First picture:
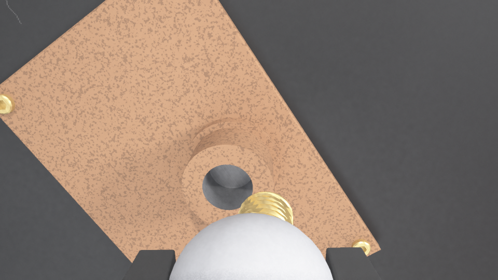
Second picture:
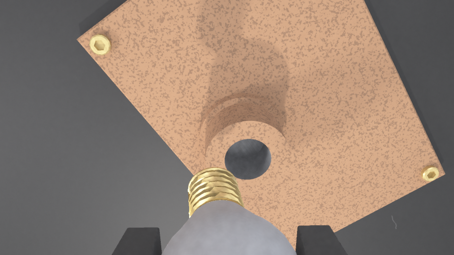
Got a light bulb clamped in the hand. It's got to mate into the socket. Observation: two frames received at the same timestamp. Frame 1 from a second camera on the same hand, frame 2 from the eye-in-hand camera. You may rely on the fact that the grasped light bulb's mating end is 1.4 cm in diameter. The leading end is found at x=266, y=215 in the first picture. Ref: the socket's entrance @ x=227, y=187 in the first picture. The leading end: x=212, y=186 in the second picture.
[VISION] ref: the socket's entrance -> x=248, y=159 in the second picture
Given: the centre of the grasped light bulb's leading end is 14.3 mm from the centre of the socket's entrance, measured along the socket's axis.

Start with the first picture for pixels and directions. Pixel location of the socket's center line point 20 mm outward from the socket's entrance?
x=219, y=226

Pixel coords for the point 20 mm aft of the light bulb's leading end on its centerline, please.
x=258, y=260

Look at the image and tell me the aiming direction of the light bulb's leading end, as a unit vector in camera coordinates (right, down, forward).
[0.13, -0.27, 0.95]

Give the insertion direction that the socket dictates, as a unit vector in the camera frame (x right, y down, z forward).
[0.05, -0.34, 0.94]

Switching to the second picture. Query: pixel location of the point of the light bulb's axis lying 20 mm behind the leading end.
x=221, y=241

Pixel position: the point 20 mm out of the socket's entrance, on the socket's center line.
x=256, y=198

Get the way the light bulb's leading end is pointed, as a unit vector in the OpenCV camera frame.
[-0.14, -0.48, 0.87]

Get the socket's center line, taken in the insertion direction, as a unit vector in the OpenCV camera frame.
[-0.05, -0.42, 0.91]

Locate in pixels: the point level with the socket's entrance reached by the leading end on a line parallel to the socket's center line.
x=211, y=160

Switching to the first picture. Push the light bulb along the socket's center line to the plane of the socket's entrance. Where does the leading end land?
x=266, y=189

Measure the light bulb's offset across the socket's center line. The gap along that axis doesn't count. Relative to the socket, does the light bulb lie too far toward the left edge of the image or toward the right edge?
It lies too far toward the right edge.

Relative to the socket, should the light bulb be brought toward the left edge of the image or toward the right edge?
It should be brought toward the left edge.

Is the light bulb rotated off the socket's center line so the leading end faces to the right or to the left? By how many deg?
right, 5 degrees

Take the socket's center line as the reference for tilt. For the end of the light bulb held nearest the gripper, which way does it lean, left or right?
left

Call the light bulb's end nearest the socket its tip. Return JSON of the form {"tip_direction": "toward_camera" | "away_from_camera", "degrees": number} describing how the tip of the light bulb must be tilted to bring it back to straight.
{"tip_direction": "toward_camera", "degrees": 3}

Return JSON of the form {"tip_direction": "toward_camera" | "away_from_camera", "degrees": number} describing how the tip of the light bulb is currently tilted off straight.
{"tip_direction": "away_from_camera", "degrees": 3}
